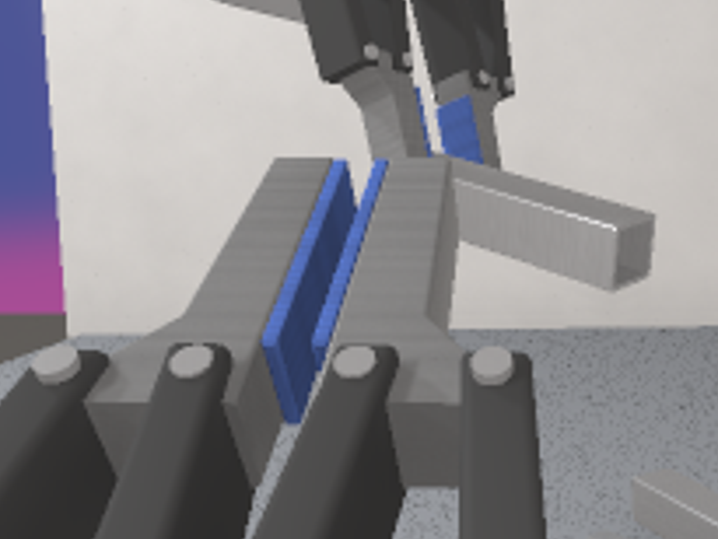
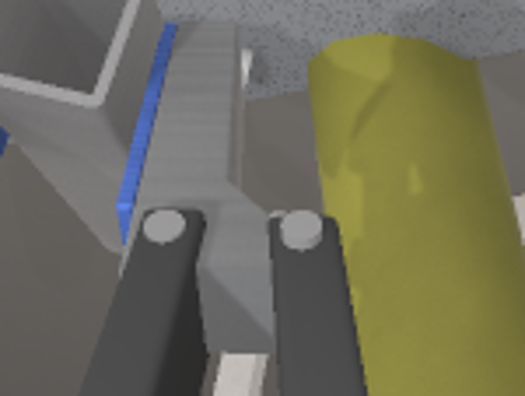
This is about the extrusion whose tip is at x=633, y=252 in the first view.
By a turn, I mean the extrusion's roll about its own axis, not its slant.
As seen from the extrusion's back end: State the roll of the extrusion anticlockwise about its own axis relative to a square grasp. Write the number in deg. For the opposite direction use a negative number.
-14
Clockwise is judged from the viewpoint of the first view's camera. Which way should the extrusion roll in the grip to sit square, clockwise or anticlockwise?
Clockwise
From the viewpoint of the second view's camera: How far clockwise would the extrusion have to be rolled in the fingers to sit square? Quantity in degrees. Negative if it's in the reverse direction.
-14
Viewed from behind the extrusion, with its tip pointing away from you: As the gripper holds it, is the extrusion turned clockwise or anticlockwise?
Clockwise
